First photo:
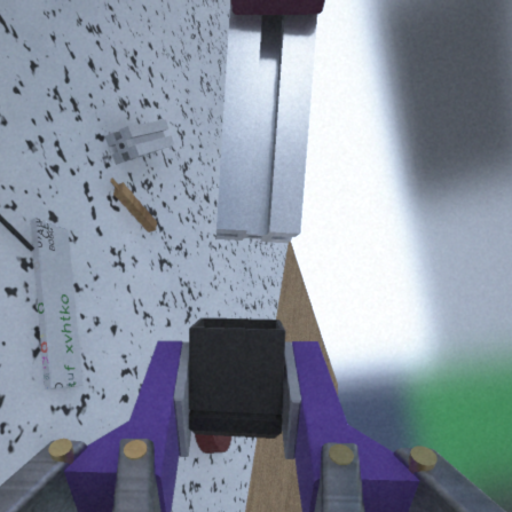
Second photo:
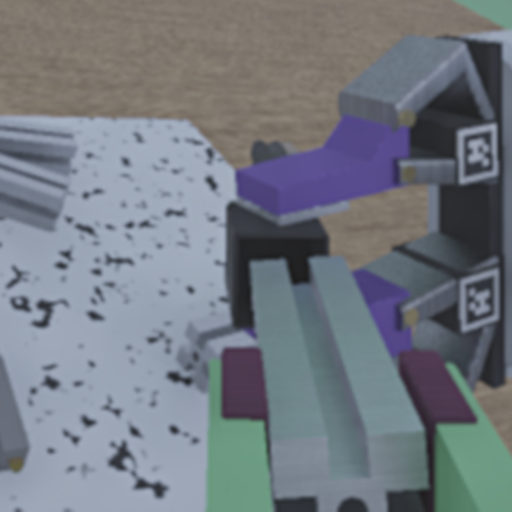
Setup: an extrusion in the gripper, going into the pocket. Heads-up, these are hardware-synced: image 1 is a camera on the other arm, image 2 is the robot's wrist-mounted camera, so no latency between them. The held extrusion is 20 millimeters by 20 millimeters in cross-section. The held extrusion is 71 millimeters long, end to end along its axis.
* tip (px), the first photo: (254,236)
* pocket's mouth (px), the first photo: (238,323)
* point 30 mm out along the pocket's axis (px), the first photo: (241,208)
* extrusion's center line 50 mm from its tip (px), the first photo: (268,34)
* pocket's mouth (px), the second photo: (281,281)
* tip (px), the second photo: (300,305)
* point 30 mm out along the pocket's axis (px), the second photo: (300,338)
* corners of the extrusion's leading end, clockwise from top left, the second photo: (250,261), (343,255), (350,349), (256,355)
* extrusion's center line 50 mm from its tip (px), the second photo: (331,428)
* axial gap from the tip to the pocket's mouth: 23 mm
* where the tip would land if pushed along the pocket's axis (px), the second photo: (285,265)
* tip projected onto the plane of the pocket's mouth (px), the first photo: (252,323)
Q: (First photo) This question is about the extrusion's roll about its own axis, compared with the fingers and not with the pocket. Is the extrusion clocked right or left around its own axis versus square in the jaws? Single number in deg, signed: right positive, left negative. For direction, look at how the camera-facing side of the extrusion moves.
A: +5
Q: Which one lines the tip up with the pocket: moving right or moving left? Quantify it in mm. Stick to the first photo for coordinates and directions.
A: left, 4 mm
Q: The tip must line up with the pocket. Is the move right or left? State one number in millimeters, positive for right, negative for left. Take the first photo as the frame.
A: -4
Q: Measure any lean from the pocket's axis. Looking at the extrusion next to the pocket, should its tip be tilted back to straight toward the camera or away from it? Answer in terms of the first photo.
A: Its tip should be tilted back away from the camera.
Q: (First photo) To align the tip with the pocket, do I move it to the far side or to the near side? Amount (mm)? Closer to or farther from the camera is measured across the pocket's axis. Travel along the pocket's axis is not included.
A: far side, 1 mm
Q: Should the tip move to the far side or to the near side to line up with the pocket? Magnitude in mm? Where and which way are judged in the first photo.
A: far side, 1 mm
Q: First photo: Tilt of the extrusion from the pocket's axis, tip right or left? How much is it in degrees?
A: left, 2°
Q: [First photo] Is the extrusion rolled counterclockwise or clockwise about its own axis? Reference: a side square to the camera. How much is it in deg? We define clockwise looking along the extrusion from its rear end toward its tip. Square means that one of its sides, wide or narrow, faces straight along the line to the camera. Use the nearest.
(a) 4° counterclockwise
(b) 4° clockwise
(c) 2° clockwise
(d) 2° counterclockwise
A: a
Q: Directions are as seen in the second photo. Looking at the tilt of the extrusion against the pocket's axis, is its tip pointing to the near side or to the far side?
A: far side
